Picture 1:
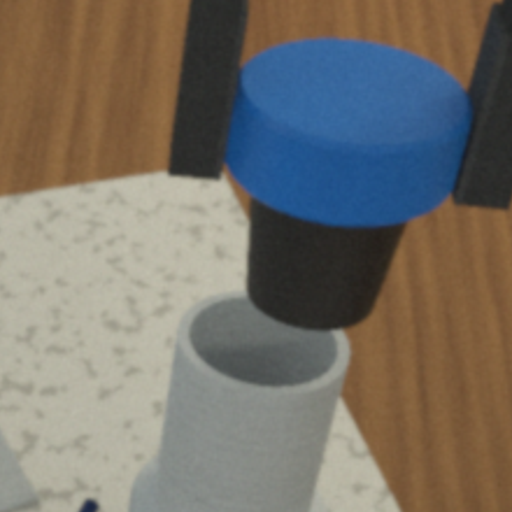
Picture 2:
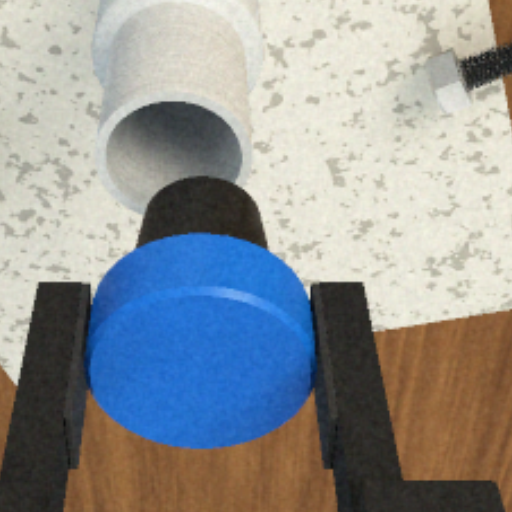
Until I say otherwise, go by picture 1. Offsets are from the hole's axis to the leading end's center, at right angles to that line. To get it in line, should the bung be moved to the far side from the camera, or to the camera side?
To the far side from the camera, 4 mm.
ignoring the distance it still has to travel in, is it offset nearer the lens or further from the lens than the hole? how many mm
nearer the lens, 4 mm
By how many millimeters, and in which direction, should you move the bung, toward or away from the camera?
4 mm away from the camera
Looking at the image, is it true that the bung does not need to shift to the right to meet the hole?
Yes
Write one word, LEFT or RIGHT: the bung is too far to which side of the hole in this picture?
RIGHT
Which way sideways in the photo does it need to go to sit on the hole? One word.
left
